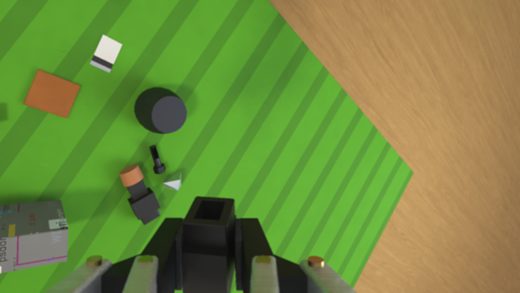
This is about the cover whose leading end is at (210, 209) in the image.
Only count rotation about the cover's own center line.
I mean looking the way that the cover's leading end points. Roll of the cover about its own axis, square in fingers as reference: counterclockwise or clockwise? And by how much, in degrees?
8.9 degrees counterclockwise
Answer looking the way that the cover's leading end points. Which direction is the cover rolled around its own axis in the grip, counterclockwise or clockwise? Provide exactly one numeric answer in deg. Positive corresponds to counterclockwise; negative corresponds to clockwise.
+8.9
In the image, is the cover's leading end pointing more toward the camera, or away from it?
Toward
